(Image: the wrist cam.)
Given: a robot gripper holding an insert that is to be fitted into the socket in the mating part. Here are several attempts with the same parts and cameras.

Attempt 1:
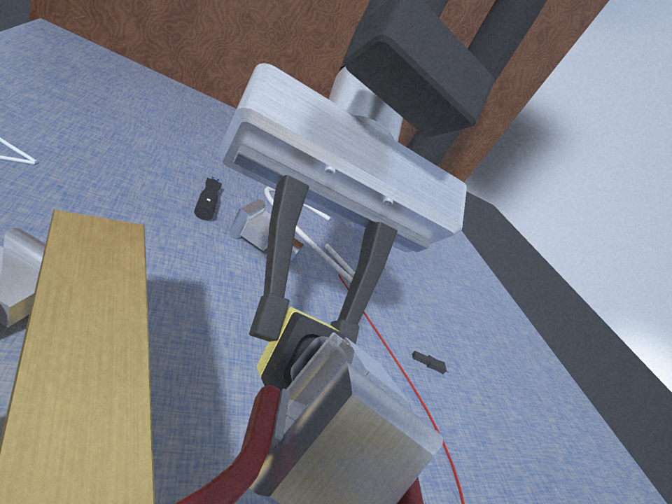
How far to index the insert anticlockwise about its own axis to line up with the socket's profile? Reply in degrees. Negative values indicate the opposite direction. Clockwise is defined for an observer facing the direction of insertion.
11

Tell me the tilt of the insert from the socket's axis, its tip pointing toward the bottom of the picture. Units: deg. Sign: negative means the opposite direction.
-2

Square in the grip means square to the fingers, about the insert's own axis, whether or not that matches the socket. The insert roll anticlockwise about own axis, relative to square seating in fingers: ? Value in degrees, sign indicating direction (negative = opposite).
-11

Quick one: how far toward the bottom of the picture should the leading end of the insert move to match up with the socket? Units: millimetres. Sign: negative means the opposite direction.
2

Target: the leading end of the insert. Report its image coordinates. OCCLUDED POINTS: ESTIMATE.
[317, 363]

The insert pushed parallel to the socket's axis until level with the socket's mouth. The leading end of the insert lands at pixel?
[314, 359]

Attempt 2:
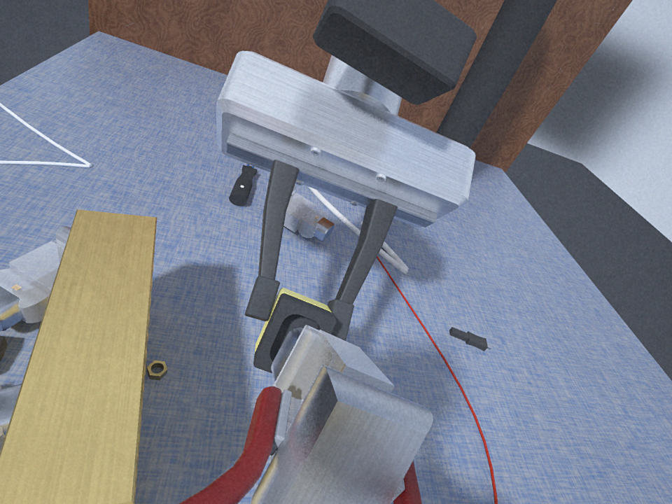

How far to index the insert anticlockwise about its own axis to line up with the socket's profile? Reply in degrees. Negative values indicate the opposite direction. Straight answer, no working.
4

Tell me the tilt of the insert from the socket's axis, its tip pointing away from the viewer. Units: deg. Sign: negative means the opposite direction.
-5

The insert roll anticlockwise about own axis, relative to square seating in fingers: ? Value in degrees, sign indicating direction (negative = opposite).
0

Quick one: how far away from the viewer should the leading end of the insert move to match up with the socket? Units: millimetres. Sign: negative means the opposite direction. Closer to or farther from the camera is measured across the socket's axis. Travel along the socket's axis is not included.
-1

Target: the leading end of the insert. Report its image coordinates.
[296, 354]

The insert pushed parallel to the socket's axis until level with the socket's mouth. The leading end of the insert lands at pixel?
[294, 344]

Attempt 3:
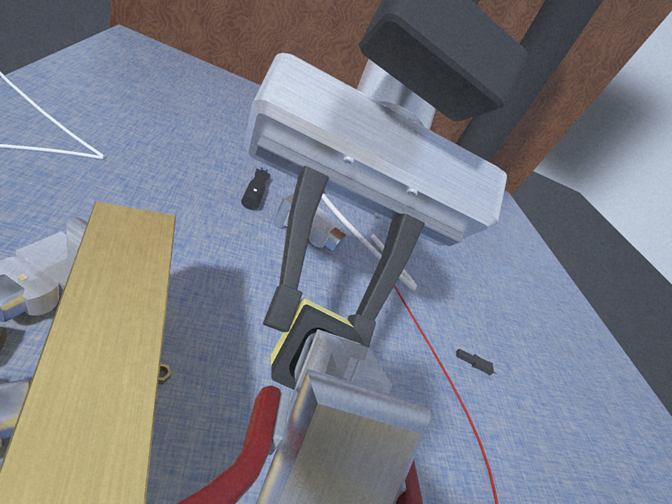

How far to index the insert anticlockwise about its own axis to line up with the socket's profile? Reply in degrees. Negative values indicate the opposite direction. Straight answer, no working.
-8

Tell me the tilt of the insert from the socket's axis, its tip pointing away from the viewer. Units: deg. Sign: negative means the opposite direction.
-1

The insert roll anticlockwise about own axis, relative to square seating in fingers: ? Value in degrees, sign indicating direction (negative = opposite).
8

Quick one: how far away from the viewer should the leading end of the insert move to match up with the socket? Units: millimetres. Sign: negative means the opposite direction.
0

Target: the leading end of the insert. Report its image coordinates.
[318, 359]

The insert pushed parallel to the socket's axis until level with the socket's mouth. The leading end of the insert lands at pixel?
[317, 356]

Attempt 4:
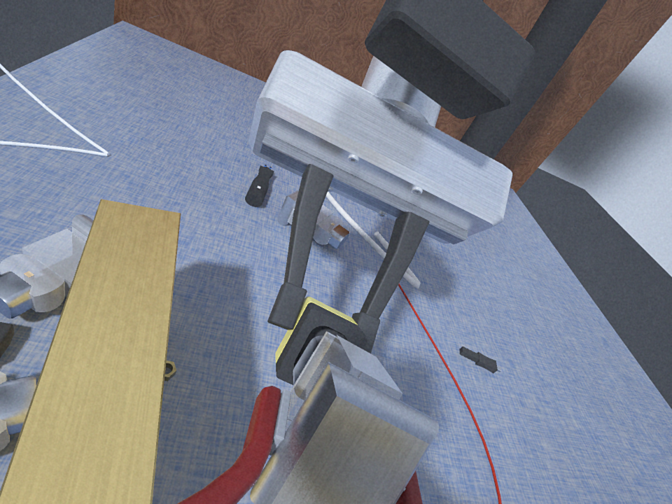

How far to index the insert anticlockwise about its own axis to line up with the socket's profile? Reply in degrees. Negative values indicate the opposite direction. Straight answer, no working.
3

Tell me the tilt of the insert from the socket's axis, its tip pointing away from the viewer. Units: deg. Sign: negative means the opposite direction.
0

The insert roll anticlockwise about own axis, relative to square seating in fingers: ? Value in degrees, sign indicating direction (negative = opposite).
-3

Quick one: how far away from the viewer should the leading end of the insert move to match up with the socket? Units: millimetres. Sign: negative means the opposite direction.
-1

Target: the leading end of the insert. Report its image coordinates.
[318, 362]

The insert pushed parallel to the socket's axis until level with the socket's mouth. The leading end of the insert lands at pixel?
[317, 359]

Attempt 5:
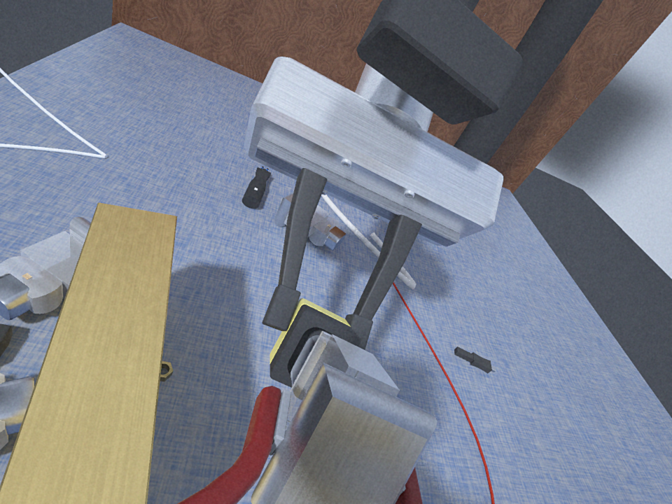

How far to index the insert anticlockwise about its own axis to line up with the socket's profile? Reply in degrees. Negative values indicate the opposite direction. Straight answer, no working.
0

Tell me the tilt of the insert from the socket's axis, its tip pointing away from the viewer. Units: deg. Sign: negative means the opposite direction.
0

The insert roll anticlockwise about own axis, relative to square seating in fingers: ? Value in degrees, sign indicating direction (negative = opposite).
0

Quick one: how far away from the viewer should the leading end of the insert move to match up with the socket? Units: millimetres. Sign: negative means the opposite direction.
0

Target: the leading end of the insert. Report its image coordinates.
[316, 362]

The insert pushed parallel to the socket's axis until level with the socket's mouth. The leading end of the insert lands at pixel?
[314, 356]

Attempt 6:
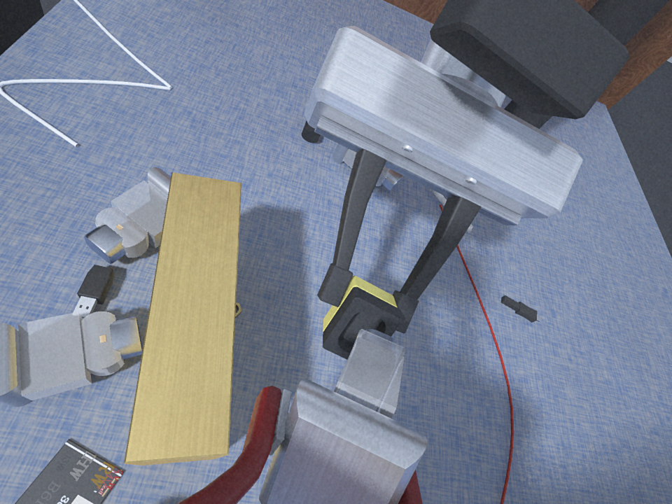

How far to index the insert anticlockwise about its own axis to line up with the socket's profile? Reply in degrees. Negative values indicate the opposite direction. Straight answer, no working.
-12

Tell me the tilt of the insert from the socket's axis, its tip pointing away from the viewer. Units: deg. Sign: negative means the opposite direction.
11

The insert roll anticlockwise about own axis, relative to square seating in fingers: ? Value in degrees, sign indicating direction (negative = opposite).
12

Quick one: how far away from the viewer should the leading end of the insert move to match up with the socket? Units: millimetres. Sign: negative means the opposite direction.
8

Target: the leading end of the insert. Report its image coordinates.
[373, 354]

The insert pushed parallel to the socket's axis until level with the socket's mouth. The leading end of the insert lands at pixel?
[367, 319]

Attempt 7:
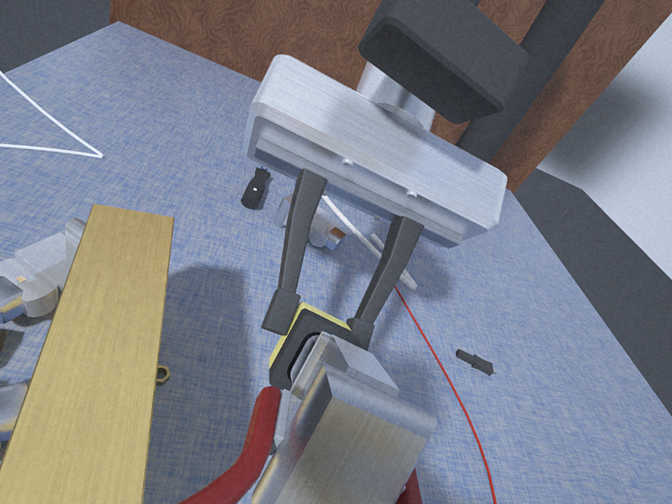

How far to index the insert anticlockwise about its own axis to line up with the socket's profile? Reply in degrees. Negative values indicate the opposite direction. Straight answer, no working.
0

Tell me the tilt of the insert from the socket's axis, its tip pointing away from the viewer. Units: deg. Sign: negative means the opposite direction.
0

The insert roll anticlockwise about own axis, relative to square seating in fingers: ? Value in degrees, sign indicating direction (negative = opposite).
0

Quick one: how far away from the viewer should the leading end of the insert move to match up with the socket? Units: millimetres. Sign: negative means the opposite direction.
1

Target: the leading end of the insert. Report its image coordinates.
[316, 362]

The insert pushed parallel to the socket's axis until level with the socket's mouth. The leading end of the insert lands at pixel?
[315, 360]

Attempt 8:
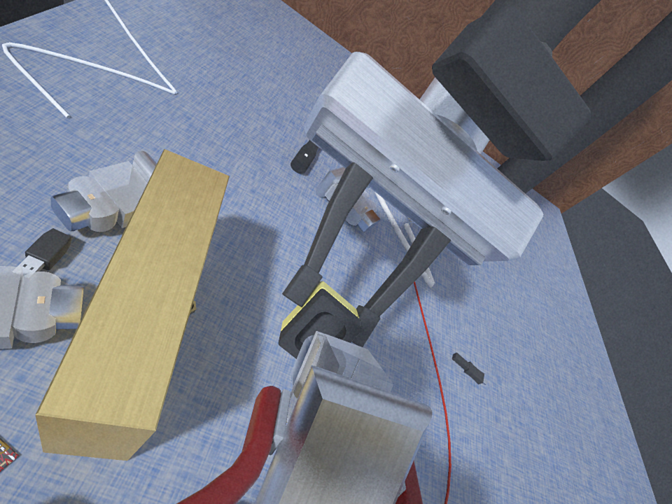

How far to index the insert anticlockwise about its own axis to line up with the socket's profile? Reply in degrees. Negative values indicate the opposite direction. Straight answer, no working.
-19

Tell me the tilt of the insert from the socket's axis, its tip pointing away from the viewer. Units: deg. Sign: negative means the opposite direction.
7

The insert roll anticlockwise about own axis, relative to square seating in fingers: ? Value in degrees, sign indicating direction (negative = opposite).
6

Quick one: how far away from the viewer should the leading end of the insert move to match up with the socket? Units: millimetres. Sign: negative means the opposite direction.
1

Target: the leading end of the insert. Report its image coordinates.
[315, 361]

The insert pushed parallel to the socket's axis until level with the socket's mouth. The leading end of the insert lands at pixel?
[315, 335]
